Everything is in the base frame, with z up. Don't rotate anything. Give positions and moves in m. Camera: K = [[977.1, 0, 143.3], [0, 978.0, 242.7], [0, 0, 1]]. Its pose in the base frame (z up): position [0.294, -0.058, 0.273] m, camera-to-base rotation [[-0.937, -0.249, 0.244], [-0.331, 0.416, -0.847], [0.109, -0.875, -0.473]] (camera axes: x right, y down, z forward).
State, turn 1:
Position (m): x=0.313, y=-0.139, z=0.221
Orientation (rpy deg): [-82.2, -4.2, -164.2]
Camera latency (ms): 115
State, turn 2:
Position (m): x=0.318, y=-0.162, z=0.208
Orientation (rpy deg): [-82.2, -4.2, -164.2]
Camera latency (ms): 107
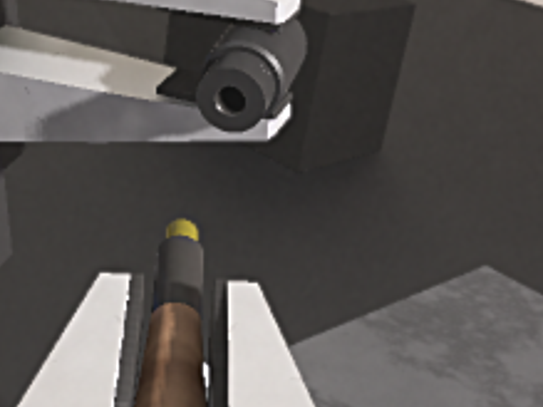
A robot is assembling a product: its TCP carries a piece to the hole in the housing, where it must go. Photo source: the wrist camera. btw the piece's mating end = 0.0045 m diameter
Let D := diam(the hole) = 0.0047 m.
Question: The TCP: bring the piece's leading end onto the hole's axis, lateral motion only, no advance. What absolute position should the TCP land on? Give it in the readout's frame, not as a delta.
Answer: x=0.319, y=-0.161, z=0.217
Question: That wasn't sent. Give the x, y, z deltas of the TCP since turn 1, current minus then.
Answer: x=0.005, y=-0.023, z=-0.013
